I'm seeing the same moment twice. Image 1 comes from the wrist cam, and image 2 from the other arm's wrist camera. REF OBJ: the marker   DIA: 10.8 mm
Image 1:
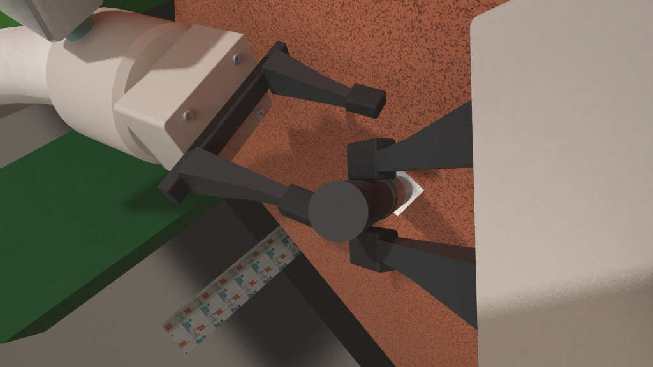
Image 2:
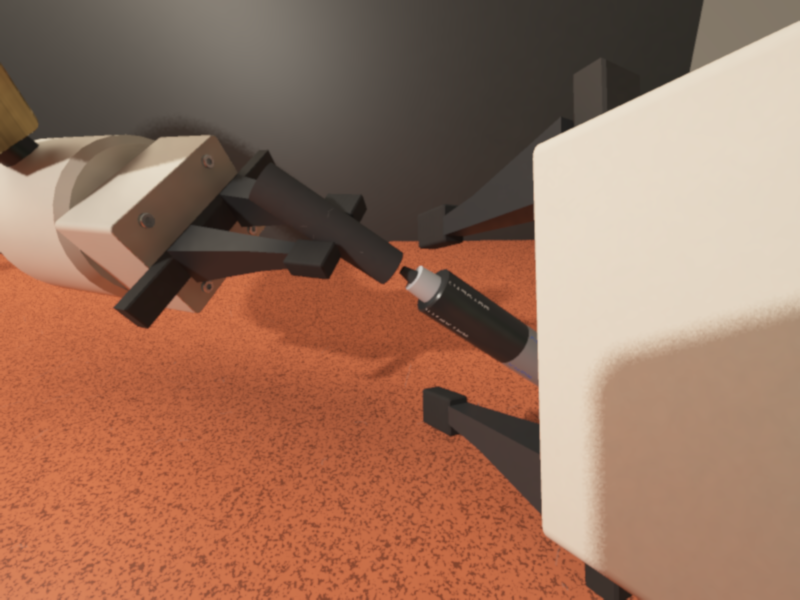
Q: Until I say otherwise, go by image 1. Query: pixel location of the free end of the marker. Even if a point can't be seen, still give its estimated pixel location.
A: [367, 199]
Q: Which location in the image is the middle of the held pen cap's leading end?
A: [373, 199]
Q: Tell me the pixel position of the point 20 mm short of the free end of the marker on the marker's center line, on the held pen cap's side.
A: [356, 202]
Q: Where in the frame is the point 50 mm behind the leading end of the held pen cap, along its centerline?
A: [338, 211]
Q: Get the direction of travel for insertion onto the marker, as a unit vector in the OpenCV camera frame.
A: [0.27, -0.01, 0.96]
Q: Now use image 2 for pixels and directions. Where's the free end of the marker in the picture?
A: [401, 269]
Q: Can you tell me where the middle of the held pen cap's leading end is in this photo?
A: [392, 268]
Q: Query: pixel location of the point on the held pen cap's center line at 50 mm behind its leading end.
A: [261, 181]
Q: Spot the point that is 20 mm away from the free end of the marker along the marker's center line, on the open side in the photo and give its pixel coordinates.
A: [353, 237]
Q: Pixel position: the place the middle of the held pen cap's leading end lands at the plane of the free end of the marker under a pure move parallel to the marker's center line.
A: [398, 272]
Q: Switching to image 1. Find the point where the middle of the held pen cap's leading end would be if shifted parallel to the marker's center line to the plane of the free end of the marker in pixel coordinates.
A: [374, 199]
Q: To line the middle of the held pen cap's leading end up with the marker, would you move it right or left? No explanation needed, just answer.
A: Left
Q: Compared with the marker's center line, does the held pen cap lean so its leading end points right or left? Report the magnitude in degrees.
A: 0°
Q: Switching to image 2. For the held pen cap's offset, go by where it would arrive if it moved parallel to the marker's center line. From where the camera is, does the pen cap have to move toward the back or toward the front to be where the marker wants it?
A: front
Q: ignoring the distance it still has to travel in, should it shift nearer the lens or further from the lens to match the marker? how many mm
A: nearer the lens, 1.9 mm
